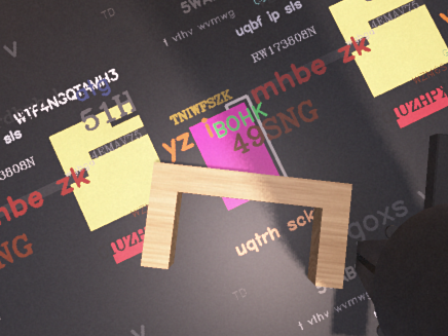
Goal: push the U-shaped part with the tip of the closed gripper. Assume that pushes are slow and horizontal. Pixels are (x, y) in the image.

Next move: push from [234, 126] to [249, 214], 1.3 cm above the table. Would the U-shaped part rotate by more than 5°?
No.
